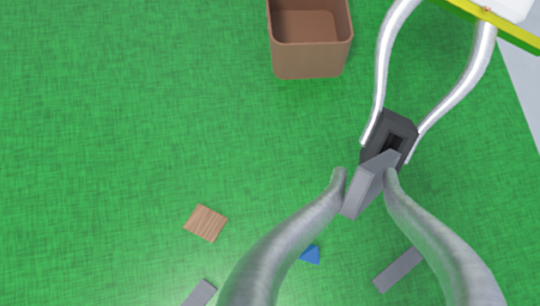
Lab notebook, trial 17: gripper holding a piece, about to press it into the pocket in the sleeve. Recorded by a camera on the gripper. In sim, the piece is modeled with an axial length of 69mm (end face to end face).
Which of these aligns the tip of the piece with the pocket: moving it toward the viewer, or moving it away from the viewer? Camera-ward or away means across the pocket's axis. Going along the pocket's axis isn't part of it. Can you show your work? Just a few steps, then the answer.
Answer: Tip at [388, 167], pocket at [388, 152]
Gap along the axis ≈ 20.3 mm
Pushed straight in, it lands at [386, 156]
Its miss has a component of 3.4 px away from the viewer
Scale that way ≈ 1.54 px/mm
Offset = 3.4 / 1.54 = 2.2 mm
Final answer: toward
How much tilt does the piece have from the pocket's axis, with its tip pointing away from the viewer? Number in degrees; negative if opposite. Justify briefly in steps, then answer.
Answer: Tip at [388, 167]
50 mm back along its center line: [367, 184]
If it were straight, that would be at [395, 206]
The difference has a component of 24.1 px toward the viewer
At about 2.13 px/mm, that's 24.1 / 2.13 = 11.3 mm
Its rear end leans asin(11.3 / 50) = 13° that way, so its tip points away from the viewer
Final answer: 13
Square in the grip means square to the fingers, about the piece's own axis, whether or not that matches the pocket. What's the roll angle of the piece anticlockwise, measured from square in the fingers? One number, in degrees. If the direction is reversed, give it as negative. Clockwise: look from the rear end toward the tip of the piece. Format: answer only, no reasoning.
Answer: -23
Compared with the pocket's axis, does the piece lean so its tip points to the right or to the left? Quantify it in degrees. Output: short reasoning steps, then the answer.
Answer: Tip at [388, 167]
50 mm back along its center line: [367, 184]
If it were straight, that would be at [395, 206]
The difference has a component of 23.4 px to the left
At about 2.33 px/mm, that's 23.4 / 2.33 = 10.0 mm
Its rear end leans asin(10.0 / 50) = 12° that way, so its tip points to the right
Final answer: right, 12 deg
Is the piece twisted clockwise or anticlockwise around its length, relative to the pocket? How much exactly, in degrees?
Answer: anticlockwise, 2 deg
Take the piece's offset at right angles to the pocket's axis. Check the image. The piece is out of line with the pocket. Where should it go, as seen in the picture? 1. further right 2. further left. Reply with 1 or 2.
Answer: 1
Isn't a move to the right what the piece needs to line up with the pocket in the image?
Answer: Yes
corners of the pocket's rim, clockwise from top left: [389, 132], [404, 139], [387, 171], [373, 165]
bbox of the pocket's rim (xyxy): [373, 132, 404, 171]
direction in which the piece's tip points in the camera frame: [0.27, -0.14, 0.95]
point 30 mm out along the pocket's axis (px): [391, 169]
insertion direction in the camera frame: [0.03, -0.33, 0.94]
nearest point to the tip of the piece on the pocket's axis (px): [390, 163]
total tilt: 18 deg
